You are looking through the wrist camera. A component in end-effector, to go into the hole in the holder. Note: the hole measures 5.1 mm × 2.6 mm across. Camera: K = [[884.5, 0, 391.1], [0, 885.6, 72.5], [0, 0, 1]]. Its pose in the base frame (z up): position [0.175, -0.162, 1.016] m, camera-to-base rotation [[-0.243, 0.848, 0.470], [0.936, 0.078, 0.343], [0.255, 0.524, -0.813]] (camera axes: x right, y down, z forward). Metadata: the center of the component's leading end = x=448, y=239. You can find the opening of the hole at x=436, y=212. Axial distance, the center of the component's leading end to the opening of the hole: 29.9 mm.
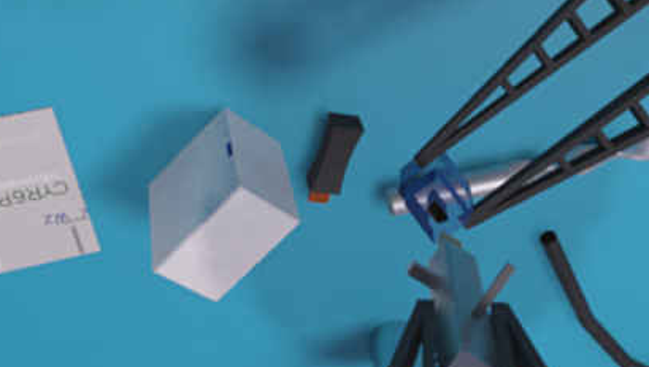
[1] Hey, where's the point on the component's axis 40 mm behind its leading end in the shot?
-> x=466, y=354

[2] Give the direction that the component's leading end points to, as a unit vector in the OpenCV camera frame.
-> [0.00, -0.22, 0.98]

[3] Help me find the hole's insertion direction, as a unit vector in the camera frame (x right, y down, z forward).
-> [0.03, -0.17, 0.98]

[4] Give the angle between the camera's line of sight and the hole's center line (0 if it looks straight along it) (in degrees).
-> 19°

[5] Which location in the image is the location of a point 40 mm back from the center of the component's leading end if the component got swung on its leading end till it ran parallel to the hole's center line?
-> x=457, y=342

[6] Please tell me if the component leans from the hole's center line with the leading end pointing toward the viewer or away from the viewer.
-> Toward

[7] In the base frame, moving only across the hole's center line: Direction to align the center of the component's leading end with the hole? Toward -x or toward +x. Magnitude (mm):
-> +x, 5 mm

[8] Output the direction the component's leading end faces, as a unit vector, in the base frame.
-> [0.28, 0.32, -0.91]

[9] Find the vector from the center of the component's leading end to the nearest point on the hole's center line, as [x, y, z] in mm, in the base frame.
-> [5.0, -0.8, 1.4]

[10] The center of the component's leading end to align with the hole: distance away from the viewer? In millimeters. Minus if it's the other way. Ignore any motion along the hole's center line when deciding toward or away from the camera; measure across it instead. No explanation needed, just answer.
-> +5

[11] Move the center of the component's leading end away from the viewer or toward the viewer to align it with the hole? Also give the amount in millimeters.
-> Away, 5 mm

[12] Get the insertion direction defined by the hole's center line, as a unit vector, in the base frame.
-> [0.31, 0.36, -0.88]

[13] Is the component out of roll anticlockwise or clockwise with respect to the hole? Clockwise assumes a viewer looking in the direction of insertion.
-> Anticlockwise

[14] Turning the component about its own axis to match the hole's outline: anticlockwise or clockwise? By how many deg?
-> Clockwise, 21°

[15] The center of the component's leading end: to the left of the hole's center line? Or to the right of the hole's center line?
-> Right

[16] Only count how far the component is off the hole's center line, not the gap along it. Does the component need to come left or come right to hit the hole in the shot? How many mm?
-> Left, 2 mm

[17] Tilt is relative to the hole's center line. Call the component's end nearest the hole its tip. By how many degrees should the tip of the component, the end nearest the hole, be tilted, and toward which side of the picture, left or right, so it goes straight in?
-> 2° to the right

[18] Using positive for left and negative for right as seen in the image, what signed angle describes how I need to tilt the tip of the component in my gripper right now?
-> -2°

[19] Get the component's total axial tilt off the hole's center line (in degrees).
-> 3°
